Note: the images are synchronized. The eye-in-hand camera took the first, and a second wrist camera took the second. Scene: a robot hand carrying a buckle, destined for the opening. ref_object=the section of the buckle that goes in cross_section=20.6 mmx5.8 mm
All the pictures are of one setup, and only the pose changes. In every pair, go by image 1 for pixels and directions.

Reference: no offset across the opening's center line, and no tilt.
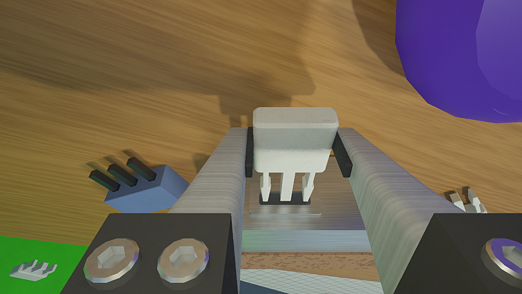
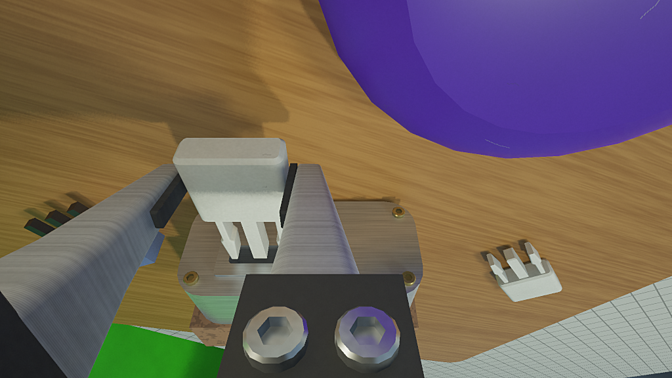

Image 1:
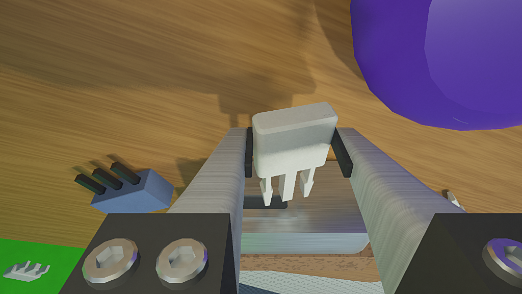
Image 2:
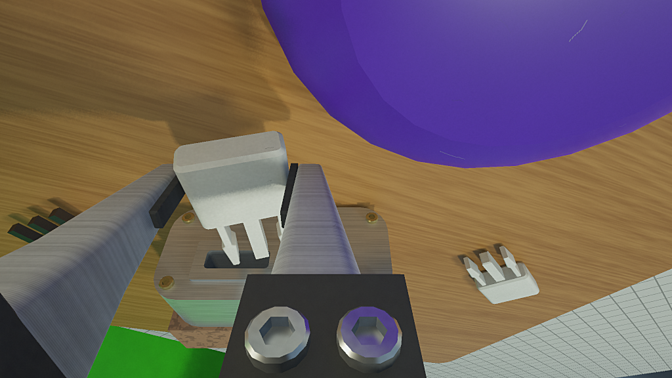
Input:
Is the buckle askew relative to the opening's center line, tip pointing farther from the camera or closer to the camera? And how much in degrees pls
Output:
0.0°

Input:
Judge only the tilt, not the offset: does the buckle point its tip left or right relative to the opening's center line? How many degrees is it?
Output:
0.0°
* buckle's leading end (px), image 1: (285, 195)
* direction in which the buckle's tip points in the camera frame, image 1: [0.00, 0.65, 0.76]

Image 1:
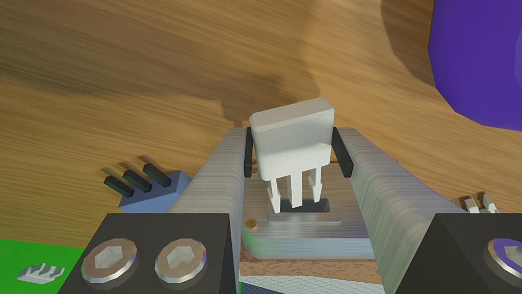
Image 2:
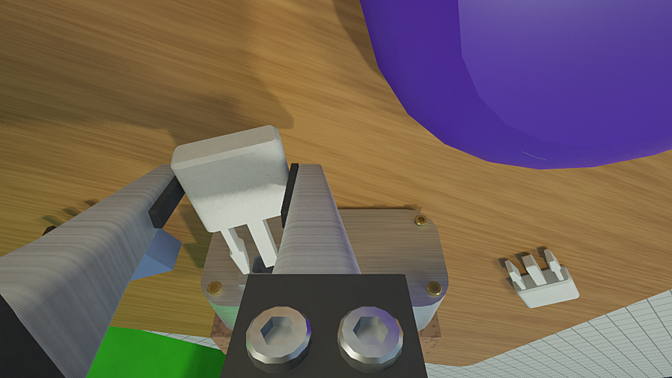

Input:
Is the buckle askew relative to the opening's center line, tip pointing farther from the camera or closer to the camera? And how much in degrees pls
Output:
closer, 4.0°

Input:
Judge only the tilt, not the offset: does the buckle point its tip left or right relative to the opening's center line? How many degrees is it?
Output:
right, 7.8°
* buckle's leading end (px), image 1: (295, 201)
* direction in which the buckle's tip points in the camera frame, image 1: [0.11, 0.72, 0.68]

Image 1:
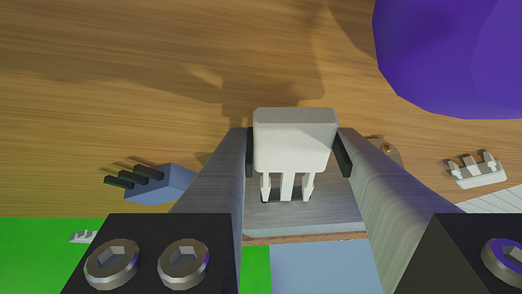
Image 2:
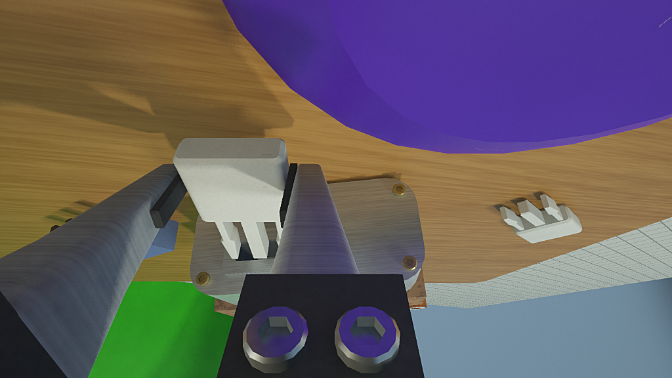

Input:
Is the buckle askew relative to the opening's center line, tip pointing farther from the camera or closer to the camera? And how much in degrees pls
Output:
closer, 13.5°

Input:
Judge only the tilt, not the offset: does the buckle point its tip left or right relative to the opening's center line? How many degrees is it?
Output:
left, 8.8°
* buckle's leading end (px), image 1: (285, 195)
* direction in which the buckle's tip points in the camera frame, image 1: [0.00, 0.65, 0.76]
